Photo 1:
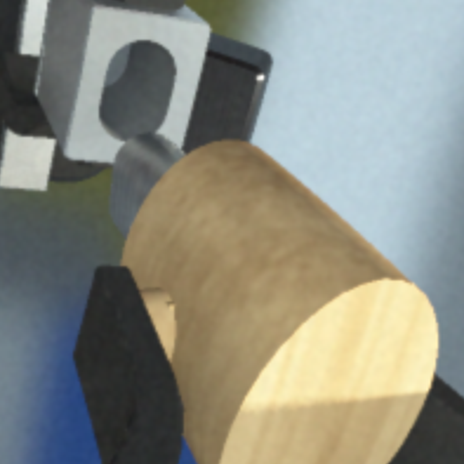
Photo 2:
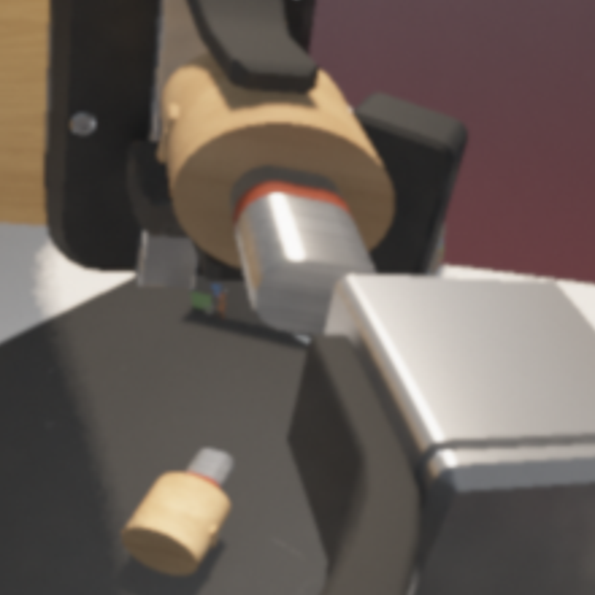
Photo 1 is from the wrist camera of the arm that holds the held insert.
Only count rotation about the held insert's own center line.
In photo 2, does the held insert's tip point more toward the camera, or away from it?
Toward
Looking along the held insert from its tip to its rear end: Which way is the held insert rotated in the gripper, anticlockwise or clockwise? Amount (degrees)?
Clockwise, 6 degrees
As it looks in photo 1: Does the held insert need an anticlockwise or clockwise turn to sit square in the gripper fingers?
Clockwise
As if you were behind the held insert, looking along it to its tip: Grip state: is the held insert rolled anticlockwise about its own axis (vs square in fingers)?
Yes
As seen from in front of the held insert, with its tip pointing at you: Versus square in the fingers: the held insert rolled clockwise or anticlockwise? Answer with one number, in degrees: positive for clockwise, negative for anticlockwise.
6
